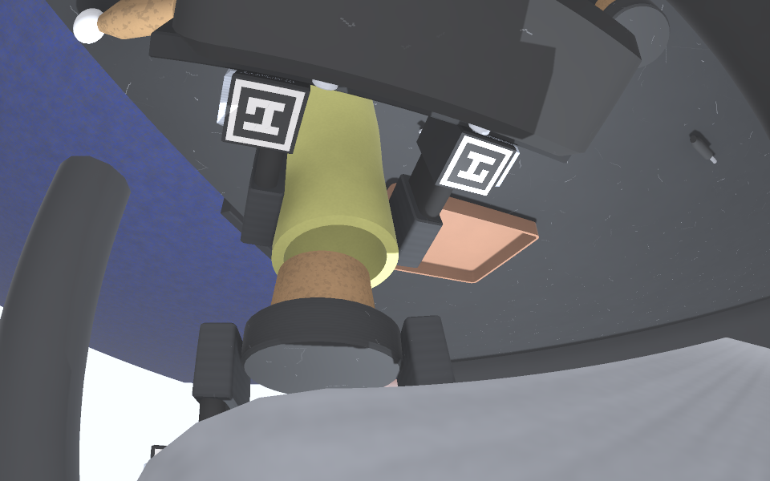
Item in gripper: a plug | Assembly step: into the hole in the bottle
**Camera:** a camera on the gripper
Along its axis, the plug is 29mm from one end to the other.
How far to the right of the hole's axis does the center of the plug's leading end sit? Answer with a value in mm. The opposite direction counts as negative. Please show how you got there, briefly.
Leading end at (323, 279), hole at (335, 261)
Gap along the axis ≈ 2.9 mm
Pushed straight in, it lands at (323, 271)
Its miss has a component of 12.6 px to the left
Scale that way ≈ 3.49 px/mm
Offset = 12.6 / 3.49 = 3.6 mm
Answer: -3.6
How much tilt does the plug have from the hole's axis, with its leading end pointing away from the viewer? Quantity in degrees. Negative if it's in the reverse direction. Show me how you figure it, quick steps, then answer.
If it were straight, the plug would be seen about 53° from end-on
It's seen about 55° from end-on
Its back end leans 55 - 53 = 2° away from the viewer, so its leading end points toward the viewer
Answer: -2
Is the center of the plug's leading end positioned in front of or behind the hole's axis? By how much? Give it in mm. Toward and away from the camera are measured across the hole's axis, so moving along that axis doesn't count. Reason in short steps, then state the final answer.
Leading end at (323, 279), hole at (335, 261)
Gap along the axis ≈ 2.9 mm
Pushed straight in, it lands at (323, 271)
Its miss has a component of 9.4 px away from the viewer
Scale that way ≈ 2.18 px/mm
Offset = 9.4 / 2.18 = 4.3 mm
Answer: 4.3 mm behind
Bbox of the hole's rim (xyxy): [283, 225, 386, 291]
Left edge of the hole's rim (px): (283, 263)
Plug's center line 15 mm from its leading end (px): (322, 326)
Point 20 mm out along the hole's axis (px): (339, 322)
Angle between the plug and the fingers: 4°
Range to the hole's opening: 11.2 cm
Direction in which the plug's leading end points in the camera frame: [-0.06, -0.78, 0.63]
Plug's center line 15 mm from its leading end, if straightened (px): (325, 324)
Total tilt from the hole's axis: 4°
